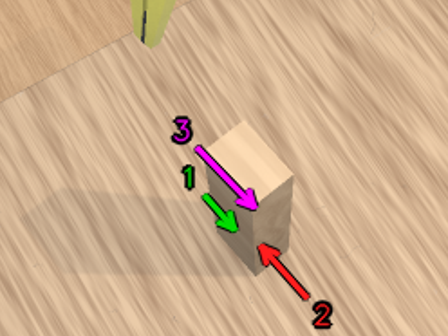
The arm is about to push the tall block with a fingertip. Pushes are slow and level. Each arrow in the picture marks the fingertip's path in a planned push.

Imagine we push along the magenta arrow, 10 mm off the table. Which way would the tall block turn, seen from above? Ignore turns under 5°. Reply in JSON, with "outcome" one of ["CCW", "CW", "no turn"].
{"outcome": "CW"}
